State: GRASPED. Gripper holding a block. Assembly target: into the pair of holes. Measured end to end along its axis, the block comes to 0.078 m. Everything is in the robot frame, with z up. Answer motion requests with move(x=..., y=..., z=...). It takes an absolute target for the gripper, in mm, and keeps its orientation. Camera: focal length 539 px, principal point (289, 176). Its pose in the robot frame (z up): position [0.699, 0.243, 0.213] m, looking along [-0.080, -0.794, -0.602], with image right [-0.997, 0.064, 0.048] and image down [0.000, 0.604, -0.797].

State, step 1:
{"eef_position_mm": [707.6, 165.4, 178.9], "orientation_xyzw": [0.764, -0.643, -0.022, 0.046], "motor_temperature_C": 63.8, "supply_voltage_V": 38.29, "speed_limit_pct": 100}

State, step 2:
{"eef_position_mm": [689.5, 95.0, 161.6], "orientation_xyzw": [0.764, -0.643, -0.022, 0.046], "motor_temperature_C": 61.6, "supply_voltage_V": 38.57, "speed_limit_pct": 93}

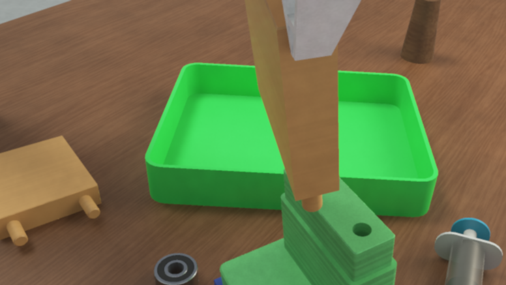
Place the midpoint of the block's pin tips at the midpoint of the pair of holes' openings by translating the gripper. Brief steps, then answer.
Now at [689.5, 95.0, 161.6]
Move by [-17.2, -7.2, -22.9]
x: 689.5 - 17.2 = 672.3
y: 95.0 - 7.2 = 87.8
z: 161.6 - 22.9 = 138.7
So: move(x=672.3, y=87.8, z=138.7)
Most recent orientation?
[0.764, -0.643, -0.022, 0.046]
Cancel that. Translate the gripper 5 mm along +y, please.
move(x=689.5, y=100.0, z=161.6)
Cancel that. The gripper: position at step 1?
[707.6, 165.4, 178.9]
